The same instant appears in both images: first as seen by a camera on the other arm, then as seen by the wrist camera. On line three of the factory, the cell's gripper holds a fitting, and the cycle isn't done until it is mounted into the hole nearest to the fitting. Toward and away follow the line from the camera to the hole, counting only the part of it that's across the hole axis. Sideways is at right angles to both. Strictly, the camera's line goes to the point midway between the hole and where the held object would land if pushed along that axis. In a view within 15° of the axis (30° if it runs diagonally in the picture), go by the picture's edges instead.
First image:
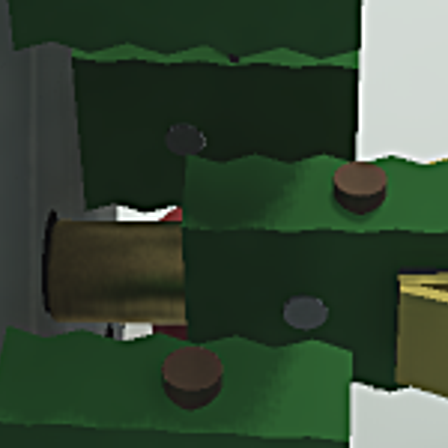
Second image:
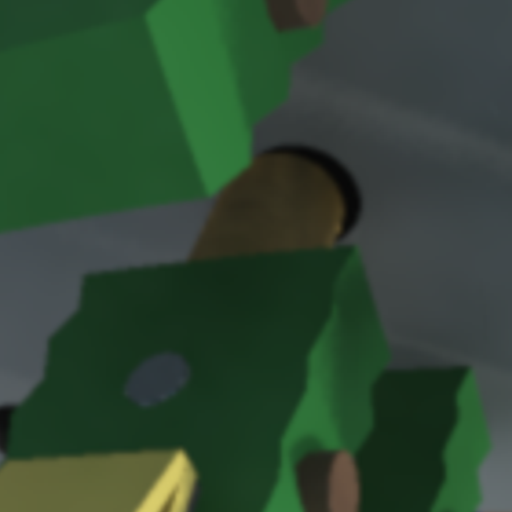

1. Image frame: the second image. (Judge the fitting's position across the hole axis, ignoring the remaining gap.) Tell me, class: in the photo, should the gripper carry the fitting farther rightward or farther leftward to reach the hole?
It should carry it farther rightward.
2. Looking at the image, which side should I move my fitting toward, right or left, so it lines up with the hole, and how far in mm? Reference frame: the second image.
Right, 1 mm
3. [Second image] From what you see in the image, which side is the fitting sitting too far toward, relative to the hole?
The left
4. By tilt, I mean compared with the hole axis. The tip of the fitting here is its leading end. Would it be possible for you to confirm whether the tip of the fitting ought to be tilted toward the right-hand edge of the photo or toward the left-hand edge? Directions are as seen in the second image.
It ought to be tilted toward the right-hand edge.
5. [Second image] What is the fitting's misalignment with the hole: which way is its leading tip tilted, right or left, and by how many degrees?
Left, 2 degrees
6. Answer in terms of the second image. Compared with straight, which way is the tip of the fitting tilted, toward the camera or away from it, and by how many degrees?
Toward the camera, 2°
